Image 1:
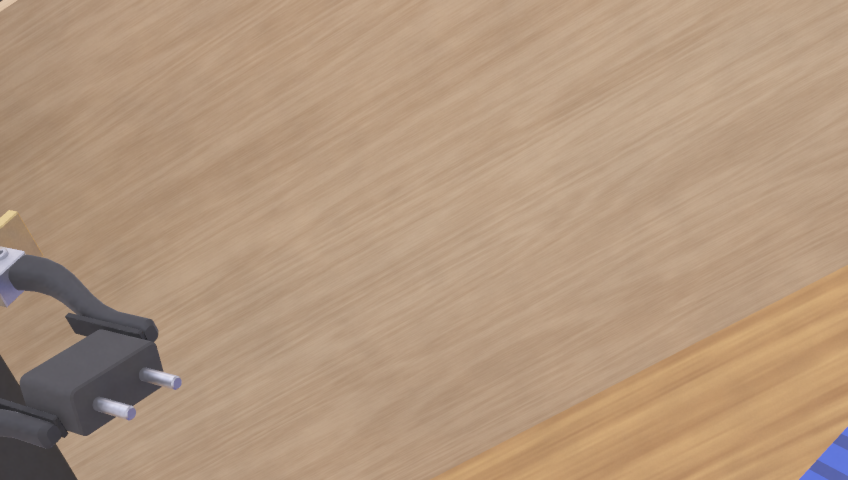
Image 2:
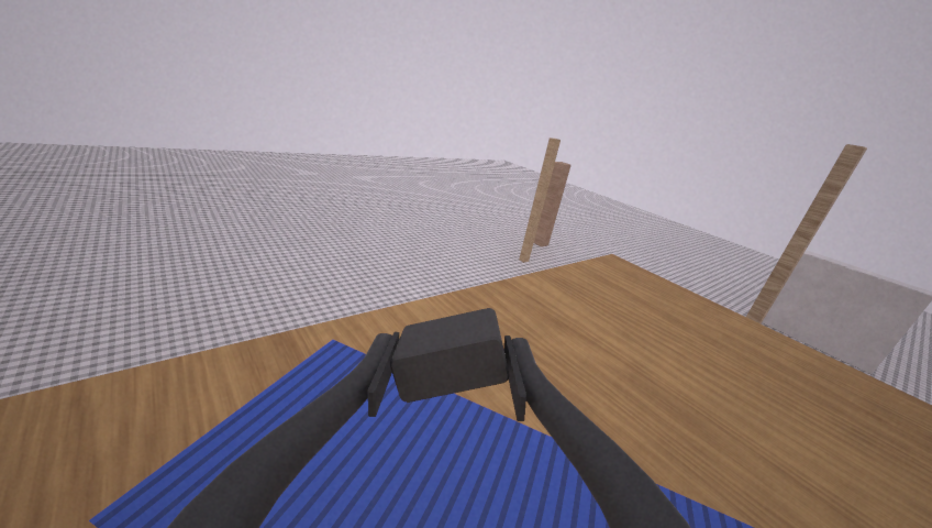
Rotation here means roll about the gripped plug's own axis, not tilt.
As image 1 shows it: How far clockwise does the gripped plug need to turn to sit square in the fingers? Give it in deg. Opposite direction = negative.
-15
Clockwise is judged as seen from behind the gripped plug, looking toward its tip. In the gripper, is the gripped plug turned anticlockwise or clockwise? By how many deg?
anticlockwise, 15°
